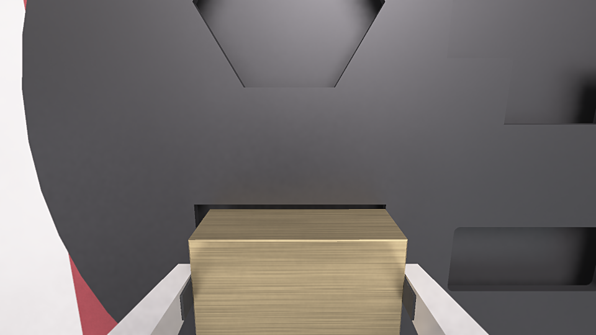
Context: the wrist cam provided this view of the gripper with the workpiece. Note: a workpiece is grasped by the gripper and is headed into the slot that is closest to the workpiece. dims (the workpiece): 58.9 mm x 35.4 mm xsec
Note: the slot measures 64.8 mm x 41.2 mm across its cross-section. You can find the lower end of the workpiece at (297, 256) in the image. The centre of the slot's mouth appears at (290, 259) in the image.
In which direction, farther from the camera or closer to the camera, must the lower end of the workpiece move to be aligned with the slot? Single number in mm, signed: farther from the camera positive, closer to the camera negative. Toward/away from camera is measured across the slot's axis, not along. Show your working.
Leading end at (297, 256), slot at (290, 259)
Gap along the axis ≈ 0.3 mm
Pushed straight in, it lands at (297, 256)
Its miss has a component of 3.9 px closer to the camera
Scale that way ≈ 2.59 px/mm
Offset = 3.9 / 2.59 = 1.5 mm
So: 1.5

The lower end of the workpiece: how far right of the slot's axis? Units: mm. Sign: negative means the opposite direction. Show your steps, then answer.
Leading end at (297, 256), slot at (290, 259)
Gap along the axis ≈ 0.3 mm
Pushed straight in, it lands at (297, 256)
Its miss has a component of 7.3 px right
Scale that way ≈ 2.85 px/mm
Offset = 7.3 / 2.85 = 2.6 mm
So: 2.6

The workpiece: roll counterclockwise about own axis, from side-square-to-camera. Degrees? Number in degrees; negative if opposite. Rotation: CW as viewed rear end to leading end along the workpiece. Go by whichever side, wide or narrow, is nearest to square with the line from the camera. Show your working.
Across its leading end, its midline runs from (213, 256) to (381, 256)
Square to the camera, that would run from (213, 257) to (381, 255)
So it's rolled about 0°
So: 0
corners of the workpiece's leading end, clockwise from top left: (210, 209), (385, 208), (379, 300), (216, 301)
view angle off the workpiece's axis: 29 degrees
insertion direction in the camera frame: [0.00, -0.23, 0.97]
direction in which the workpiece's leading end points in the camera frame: [0.00, -0.23, 0.97]
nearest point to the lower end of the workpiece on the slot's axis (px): (290, 260)
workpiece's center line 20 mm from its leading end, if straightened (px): (297, 290)
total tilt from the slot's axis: 0 degrees
